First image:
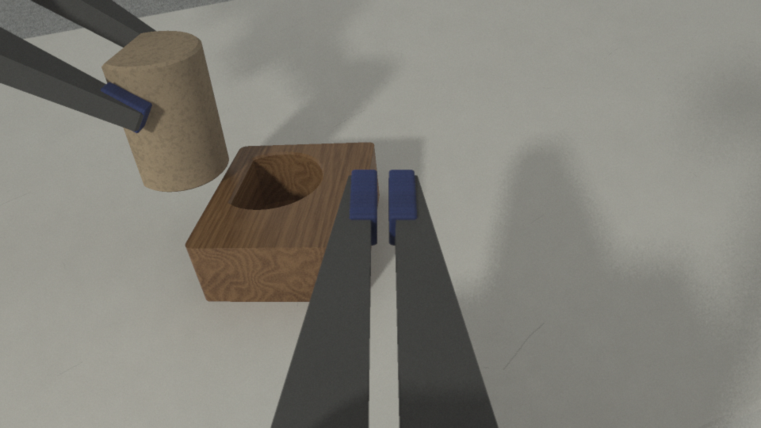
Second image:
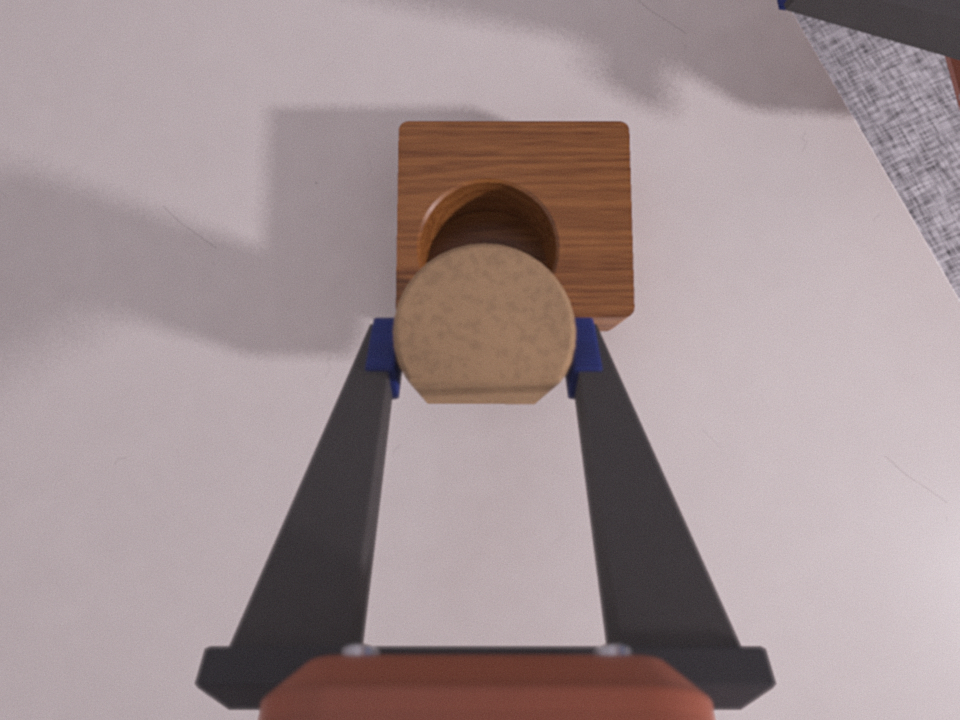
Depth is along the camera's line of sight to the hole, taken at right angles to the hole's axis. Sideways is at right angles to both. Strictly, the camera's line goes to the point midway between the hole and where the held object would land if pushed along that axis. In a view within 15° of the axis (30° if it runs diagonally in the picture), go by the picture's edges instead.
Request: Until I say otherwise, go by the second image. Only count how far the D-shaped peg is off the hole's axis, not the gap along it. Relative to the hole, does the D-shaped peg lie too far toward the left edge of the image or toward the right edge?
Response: It lies too far toward the left edge.
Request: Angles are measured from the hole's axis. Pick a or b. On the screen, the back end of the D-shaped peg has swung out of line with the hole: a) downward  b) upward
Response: b
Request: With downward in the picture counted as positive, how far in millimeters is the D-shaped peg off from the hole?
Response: +41.1 mm
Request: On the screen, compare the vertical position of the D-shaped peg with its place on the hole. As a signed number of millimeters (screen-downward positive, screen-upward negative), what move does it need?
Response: -41.1 mm
